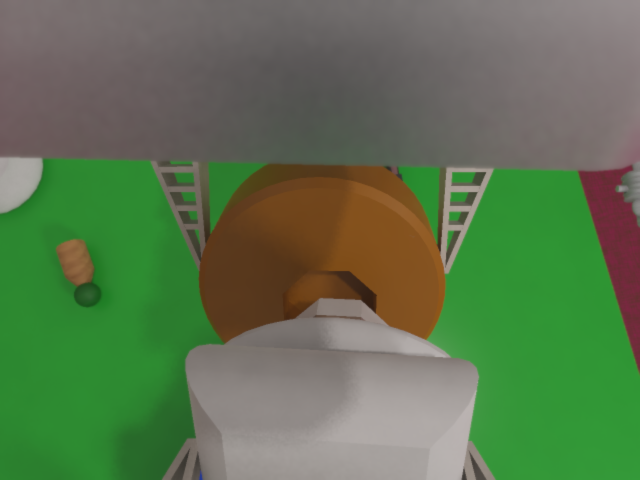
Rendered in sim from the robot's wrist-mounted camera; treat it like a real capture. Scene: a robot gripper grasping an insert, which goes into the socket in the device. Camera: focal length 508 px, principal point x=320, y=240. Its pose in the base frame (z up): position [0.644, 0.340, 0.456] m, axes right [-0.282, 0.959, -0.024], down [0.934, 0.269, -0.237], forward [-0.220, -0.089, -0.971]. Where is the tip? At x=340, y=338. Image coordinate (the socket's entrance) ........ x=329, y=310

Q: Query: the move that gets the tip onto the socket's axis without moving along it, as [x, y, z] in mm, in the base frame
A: [1.1, -2.8, -0.3]

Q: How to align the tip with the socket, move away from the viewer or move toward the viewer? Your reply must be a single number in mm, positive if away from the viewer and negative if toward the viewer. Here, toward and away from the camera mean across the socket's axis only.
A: 0.5

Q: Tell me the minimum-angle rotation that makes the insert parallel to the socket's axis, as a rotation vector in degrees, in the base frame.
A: [-2, 0, 2]

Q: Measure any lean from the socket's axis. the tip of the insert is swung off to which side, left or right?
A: right

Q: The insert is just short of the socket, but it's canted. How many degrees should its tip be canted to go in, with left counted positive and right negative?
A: +3°

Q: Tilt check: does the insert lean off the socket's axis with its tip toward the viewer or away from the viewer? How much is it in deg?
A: 1 deg away

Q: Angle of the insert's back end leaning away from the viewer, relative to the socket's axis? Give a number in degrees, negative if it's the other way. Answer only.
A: -1

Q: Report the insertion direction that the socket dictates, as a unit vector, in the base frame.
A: [-0.63, -0.16, -0.76]

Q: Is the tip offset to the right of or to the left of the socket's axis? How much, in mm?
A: 3.0 mm right

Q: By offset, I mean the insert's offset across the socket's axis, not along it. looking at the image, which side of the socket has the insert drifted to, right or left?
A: right
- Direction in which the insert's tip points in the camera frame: [0.10, -0.44, 0.89]
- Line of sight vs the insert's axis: 37 deg

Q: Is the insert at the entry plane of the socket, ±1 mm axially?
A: No
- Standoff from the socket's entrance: 12.5 mm
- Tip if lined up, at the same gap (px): x=328, y=339
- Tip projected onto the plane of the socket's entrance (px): x=340, y=309
